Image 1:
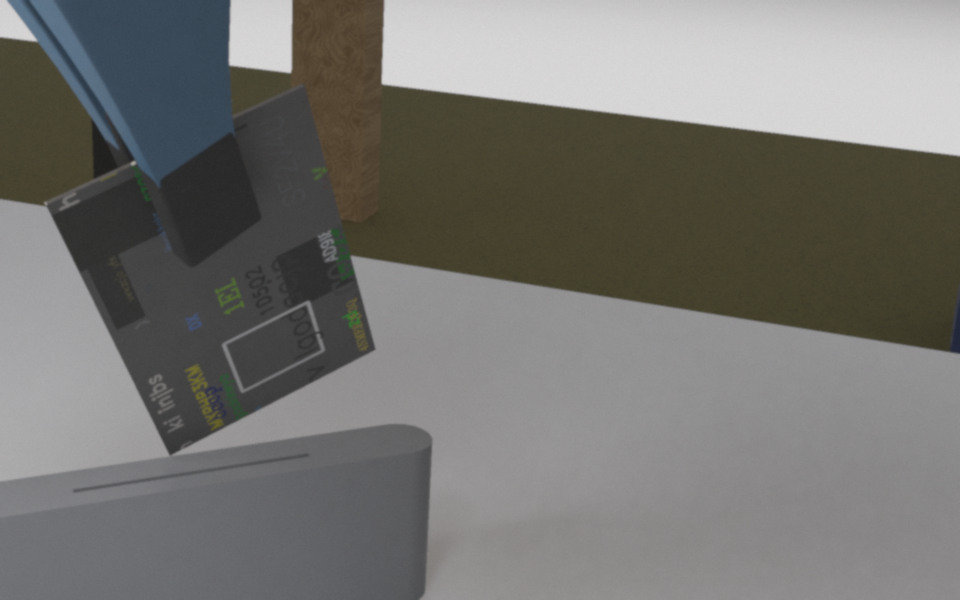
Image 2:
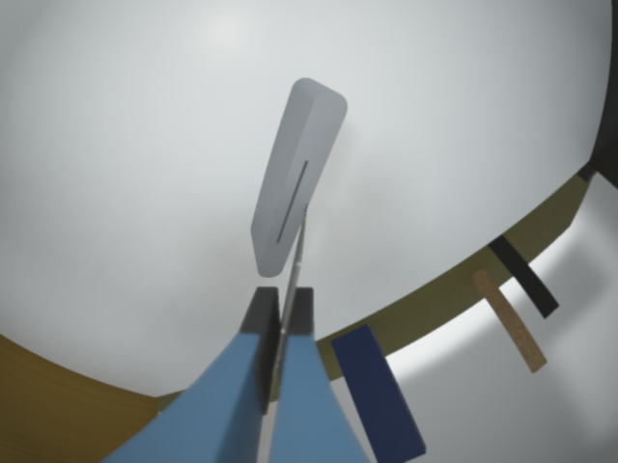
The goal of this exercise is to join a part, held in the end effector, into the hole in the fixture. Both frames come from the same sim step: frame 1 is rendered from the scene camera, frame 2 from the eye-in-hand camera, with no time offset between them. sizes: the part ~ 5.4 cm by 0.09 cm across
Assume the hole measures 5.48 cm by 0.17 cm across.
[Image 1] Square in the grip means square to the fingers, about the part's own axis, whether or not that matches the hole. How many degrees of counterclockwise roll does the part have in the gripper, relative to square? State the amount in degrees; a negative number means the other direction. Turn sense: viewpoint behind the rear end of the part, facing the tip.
-13
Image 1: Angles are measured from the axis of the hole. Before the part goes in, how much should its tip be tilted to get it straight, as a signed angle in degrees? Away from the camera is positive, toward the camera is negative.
-30°
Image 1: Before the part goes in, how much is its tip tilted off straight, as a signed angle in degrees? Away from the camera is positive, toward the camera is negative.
+30°
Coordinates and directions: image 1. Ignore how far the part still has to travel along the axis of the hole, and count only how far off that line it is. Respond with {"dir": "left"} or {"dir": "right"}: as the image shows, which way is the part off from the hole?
{"dir": "right"}
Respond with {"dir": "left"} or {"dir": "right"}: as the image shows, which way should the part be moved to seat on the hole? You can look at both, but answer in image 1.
{"dir": "left"}
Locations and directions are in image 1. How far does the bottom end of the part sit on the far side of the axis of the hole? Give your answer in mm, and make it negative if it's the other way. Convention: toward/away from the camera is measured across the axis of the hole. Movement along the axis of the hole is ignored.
+13.0
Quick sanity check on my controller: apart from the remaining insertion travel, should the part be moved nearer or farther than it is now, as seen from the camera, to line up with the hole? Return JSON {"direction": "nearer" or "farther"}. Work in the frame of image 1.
{"direction": "nearer"}
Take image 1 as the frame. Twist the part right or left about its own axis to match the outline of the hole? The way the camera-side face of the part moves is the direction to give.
left
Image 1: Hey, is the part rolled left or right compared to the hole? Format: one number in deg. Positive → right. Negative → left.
+3
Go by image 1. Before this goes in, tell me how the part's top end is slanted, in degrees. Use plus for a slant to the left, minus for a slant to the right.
+13°
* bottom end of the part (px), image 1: (274, 401)
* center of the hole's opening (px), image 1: (195, 472)
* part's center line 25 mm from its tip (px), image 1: (250, 336)
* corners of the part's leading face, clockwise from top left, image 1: (174, 450), (369, 350), (370, 352), (175, 453)
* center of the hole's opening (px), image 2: (290, 206)
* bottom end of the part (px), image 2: (296, 250)
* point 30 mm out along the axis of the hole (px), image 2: (305, 245)
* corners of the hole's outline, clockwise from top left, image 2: (305, 161), (308, 162), (278, 243), (276, 242)
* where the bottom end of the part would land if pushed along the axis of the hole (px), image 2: (291, 236)
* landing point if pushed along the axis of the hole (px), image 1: (273, 446)
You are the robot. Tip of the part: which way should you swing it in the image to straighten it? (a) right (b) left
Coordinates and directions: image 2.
b
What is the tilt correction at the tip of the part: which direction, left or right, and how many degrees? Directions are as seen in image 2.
Left, 8°
